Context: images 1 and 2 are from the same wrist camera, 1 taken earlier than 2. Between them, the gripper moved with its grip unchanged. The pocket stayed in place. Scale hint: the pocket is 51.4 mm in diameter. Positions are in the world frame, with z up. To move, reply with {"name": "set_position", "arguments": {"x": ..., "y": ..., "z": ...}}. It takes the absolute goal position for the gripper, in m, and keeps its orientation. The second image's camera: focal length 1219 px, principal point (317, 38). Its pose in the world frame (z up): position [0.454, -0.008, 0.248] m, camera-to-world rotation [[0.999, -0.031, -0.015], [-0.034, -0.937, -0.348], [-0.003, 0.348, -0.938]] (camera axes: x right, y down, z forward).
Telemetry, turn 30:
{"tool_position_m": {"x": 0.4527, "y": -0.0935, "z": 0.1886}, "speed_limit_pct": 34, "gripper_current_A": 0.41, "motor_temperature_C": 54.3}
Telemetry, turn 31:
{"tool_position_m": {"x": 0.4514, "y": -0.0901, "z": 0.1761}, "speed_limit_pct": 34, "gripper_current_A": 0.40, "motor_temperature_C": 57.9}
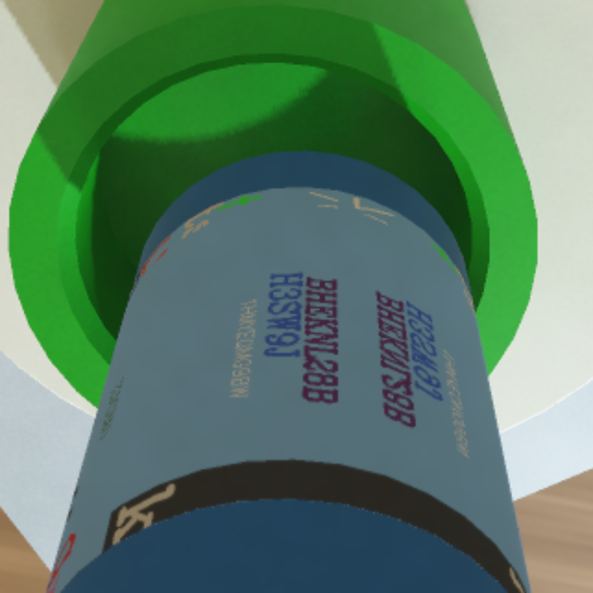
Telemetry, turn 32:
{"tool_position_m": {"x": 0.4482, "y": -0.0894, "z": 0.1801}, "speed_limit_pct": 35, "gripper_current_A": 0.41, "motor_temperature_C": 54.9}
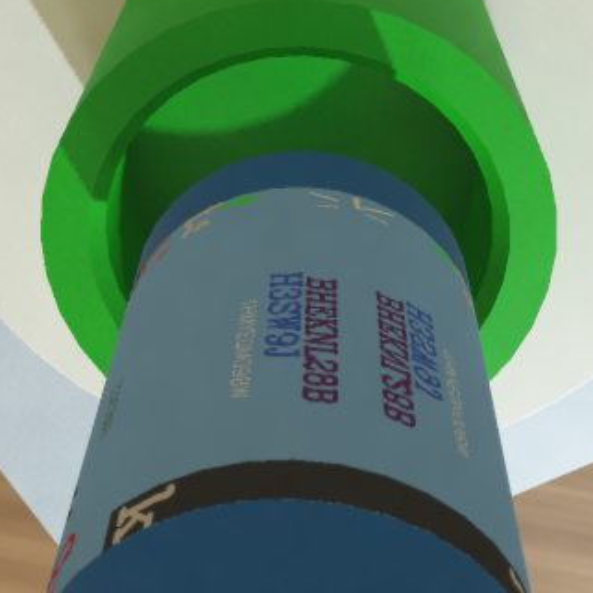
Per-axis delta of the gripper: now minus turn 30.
{"x": -0.0045, "y": 0.0041, "z": -0.0085}
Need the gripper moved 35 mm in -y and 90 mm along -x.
{"name": "set_position", "arguments": {"x": 0.3582, "y": -0.1244, "z": 0.1801}}
